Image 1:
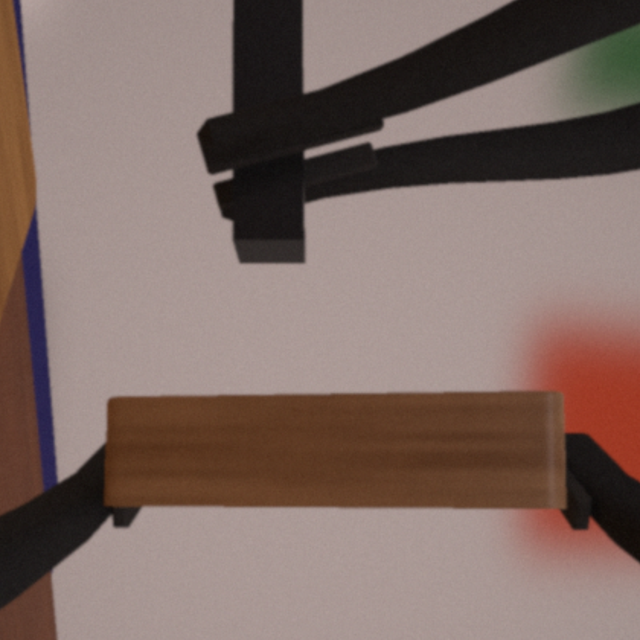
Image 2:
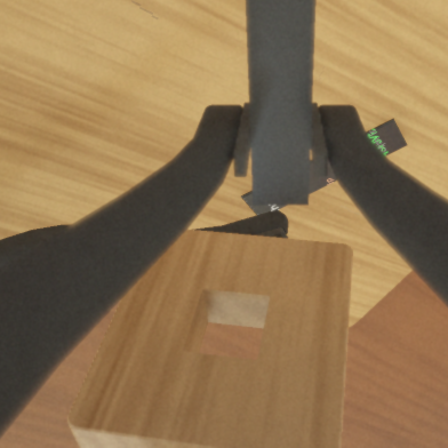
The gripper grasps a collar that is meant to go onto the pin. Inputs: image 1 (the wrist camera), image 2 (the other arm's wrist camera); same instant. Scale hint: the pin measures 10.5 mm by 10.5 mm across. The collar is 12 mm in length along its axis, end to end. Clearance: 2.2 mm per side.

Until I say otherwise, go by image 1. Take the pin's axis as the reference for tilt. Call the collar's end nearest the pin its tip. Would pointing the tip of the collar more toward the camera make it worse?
Yes

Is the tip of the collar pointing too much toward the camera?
Yes

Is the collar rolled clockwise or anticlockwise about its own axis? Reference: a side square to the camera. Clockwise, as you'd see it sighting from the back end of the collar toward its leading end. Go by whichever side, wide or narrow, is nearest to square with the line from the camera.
anticlockwise

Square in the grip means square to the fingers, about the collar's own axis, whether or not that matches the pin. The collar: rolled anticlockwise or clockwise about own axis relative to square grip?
anticlockwise

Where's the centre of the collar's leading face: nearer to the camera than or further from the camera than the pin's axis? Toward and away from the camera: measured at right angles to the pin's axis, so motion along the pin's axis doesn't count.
nearer

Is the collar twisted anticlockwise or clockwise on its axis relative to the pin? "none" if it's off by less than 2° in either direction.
anticlockwise

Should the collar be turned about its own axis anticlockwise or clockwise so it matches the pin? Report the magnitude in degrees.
clockwise, 8.8°
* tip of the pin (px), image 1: [270, 252]
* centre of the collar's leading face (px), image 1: [349, 415]
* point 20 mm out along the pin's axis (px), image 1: [271, 381]
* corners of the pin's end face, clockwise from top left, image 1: [232, 240], [304, 239], [305, 263], [239, 263]
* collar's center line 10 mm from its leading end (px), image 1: [349, 490]
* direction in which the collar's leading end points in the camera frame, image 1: [0.00, -1.00, 0.08]
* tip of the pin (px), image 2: [280, 186]
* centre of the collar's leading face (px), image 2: [228, 322]
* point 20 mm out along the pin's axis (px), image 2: [280, 257]
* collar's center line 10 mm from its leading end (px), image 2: [232, 350]
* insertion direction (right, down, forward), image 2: [0.00, -0.84, -0.55]
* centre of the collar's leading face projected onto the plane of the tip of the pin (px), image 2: [220, 228]
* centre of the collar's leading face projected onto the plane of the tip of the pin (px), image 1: [346, 225]
